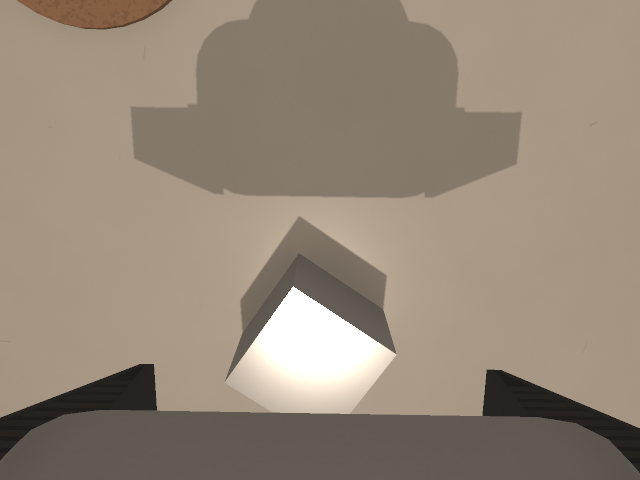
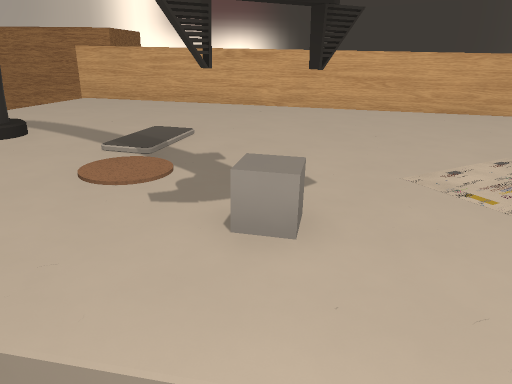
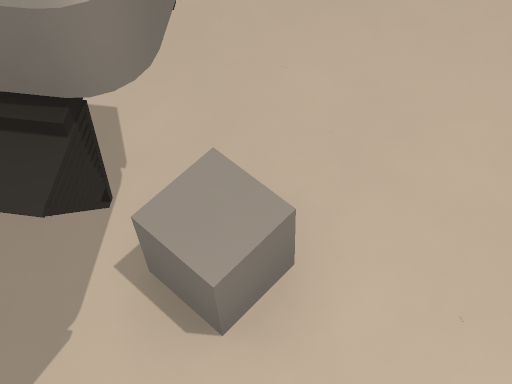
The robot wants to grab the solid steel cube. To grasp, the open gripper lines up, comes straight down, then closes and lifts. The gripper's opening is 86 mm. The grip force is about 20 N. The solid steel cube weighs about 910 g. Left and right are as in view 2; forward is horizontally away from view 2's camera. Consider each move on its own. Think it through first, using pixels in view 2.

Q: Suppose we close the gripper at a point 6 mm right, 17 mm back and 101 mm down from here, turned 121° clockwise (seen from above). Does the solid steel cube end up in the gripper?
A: Open fingertips: [261, 224] and [274, 185]
Their height above the table: 14 mm
Way in: clear.
The fingers overlap it by 35 mm from their tips.
Width at the pads: 48 mm
Once gripped, the pads press on it head-on.
Weight: about 910 g
Center of mass: [269, 193], 2 mm horizontally from the middle of where it's gripped
The pads can hold that.
Answer: Yes.

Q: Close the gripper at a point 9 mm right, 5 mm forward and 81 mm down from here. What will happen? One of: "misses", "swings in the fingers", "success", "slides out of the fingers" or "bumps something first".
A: Open fingertips: [222, 174] and [316, 165]
Their height above the table: 34 mm
Way in: clear.
The fingers overlap it by 15 mm from their tips.
They meet a corner or a slope.
That's too steep for friction to hold.
Answer: slides out of the fingers

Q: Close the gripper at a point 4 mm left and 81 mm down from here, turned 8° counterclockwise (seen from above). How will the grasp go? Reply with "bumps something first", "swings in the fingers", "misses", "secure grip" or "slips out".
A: Open fingertips: [208, 179] and [299, 165]
Their height above the table: 34 mm
Way in: clear.
The fingers overlap it by 15 mm from their tips.
They meet a corner or a slope.
That's too steep for friction to hold.
Answer: slips out
